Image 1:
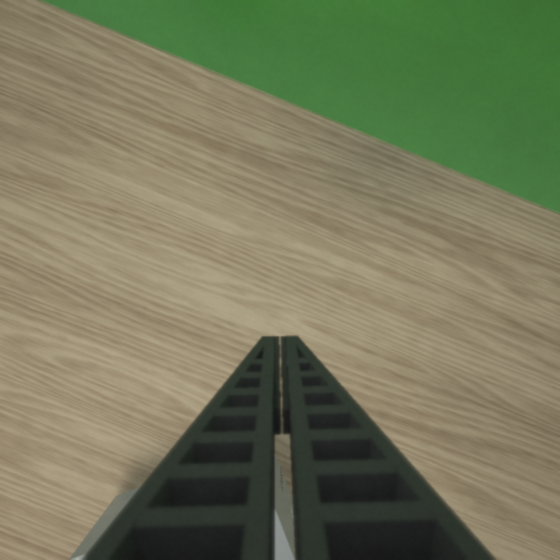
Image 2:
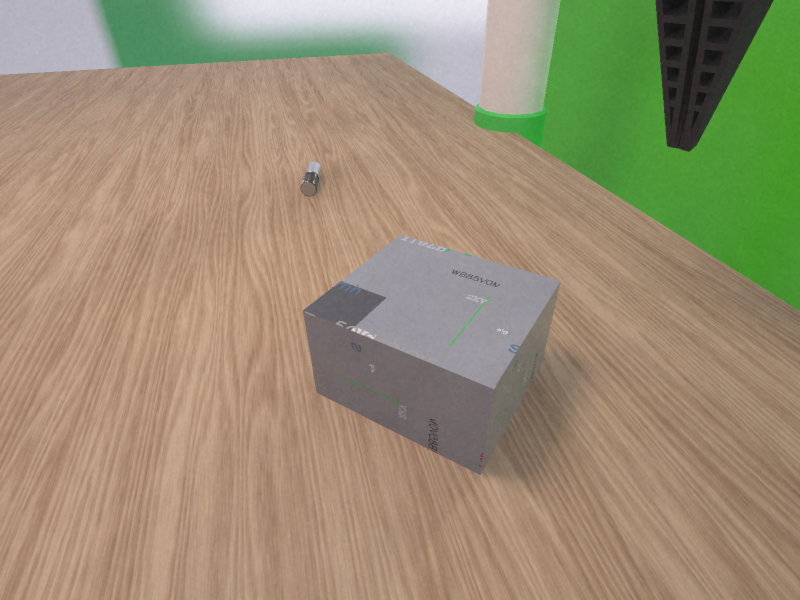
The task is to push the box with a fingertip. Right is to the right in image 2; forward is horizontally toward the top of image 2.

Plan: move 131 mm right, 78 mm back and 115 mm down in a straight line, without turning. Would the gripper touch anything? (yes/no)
yes
